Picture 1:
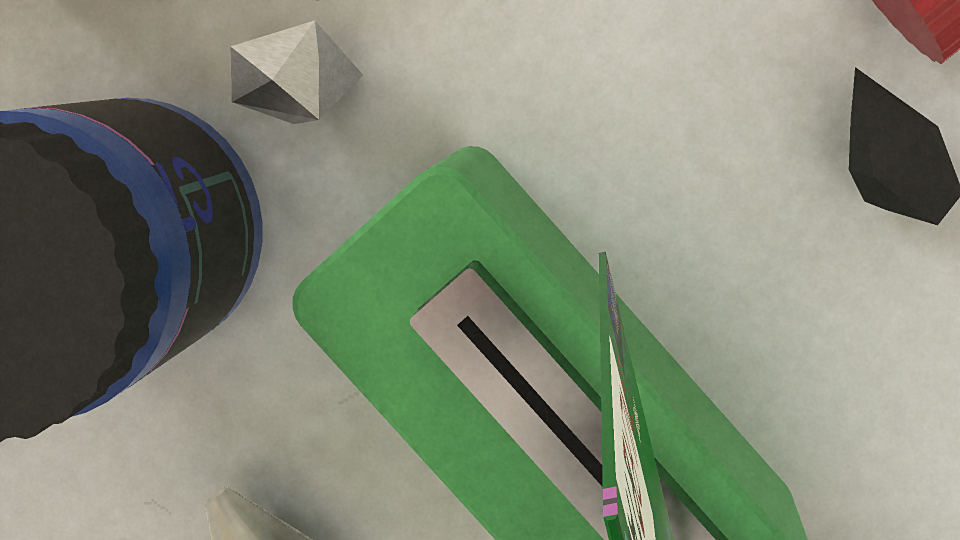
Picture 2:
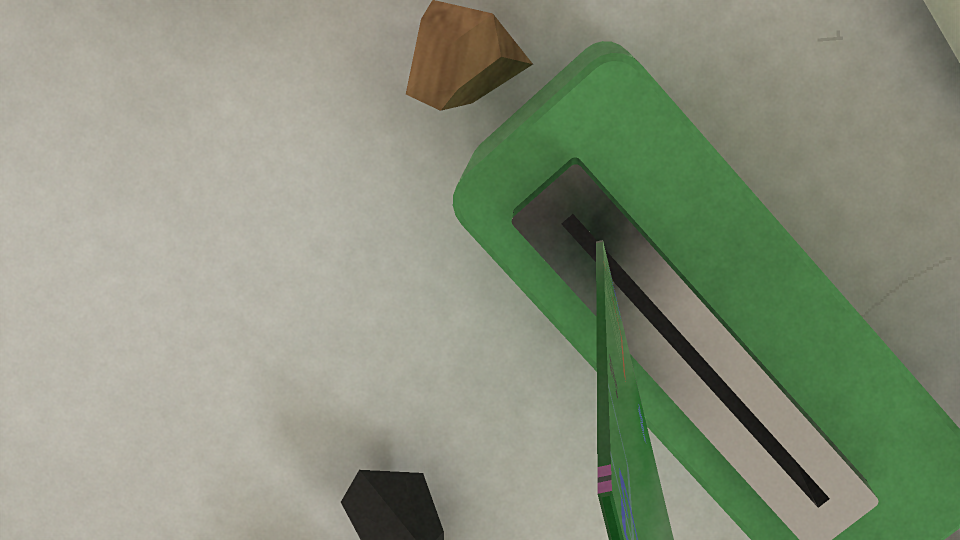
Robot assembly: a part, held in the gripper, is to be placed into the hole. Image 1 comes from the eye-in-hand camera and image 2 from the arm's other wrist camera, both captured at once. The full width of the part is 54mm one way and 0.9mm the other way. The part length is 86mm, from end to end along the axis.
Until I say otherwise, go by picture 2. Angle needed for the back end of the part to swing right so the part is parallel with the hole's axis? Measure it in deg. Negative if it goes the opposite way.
1.2
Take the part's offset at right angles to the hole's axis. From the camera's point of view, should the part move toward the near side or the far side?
Toward the near side.
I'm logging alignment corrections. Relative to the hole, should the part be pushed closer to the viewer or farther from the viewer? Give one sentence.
It should be pushed closer to the viewer.
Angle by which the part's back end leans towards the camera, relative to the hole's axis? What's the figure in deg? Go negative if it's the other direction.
1.7
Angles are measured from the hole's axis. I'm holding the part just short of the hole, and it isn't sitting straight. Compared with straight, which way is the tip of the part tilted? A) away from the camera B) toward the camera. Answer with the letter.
A
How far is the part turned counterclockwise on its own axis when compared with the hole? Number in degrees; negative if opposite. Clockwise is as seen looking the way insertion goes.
-28.0
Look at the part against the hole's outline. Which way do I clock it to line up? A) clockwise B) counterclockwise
B
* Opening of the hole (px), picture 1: [590, 463]
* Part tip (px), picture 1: [648, 446]
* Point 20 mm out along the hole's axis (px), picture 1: [586, 515]
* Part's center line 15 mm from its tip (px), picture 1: [653, 488]
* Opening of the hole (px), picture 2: [698, 363]
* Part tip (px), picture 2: [645, 435]
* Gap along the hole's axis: 11 mm
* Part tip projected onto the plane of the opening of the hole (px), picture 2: [640, 407]
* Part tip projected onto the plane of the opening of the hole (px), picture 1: [647, 421]
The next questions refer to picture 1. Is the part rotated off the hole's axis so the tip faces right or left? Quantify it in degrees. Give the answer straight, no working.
1.6 degrees left
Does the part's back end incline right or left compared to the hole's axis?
Right
